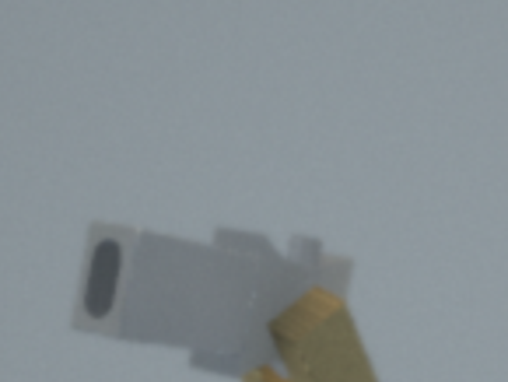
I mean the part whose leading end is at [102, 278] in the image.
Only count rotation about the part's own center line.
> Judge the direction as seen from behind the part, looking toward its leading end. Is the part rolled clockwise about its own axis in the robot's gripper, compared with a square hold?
yes
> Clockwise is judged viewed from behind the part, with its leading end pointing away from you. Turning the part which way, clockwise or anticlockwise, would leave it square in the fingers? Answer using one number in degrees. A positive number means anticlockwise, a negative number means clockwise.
13
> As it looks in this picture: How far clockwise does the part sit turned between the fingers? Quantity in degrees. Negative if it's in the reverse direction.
-13
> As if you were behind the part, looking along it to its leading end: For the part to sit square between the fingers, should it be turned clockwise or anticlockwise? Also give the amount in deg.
13° anticlockwise
